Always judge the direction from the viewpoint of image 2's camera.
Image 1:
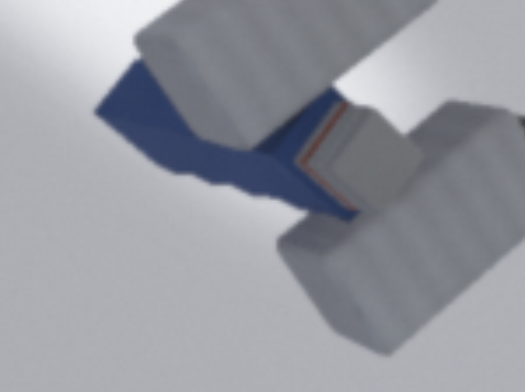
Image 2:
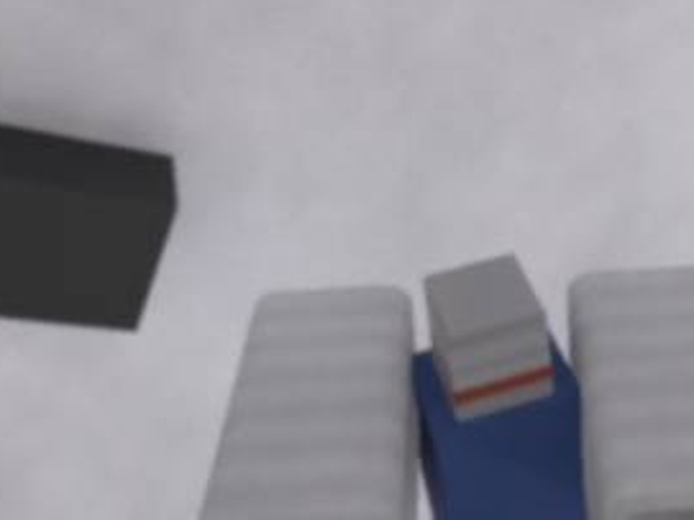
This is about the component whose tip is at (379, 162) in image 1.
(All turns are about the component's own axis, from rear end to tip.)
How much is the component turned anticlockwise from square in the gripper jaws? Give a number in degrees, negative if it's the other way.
+15
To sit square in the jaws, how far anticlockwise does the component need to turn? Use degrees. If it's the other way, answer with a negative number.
-15
